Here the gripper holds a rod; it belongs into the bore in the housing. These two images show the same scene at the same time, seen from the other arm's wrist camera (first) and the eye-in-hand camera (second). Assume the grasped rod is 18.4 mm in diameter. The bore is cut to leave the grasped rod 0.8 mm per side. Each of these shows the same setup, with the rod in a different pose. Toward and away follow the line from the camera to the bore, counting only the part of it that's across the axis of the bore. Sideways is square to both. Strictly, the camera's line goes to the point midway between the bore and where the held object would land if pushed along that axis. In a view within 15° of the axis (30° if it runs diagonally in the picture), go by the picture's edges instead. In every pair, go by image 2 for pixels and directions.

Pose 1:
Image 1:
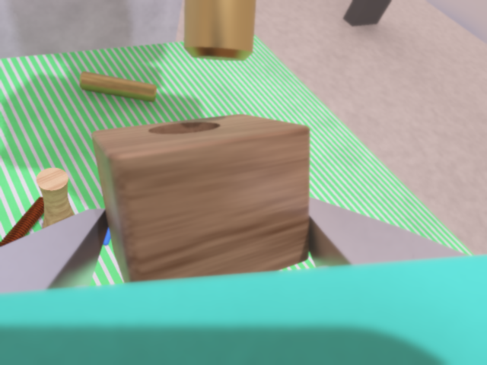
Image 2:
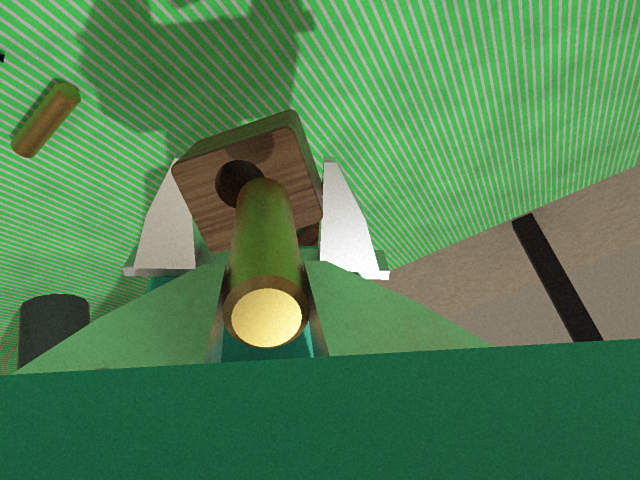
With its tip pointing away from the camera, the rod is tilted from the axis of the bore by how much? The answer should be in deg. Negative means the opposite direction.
3.5
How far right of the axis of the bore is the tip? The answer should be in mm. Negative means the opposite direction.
10
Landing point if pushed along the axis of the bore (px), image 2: [268, 184]
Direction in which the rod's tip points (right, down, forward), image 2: [-0.12, -0.41, 0.90]

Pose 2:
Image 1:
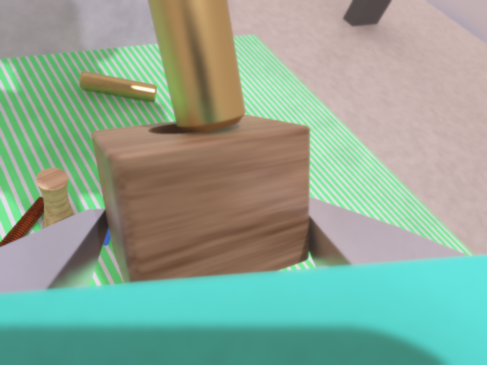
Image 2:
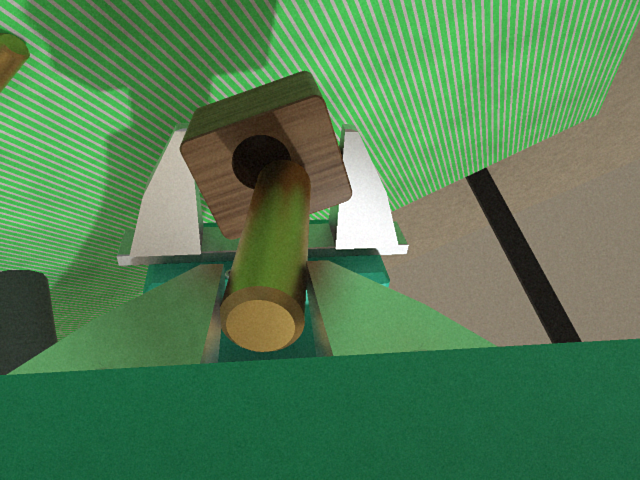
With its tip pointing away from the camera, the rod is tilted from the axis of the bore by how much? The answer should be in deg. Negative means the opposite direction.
0.3
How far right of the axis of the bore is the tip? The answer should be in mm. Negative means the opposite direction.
7
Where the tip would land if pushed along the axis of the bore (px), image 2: [284, 181]
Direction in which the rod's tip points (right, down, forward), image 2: [0.00, -0.52, 0.85]
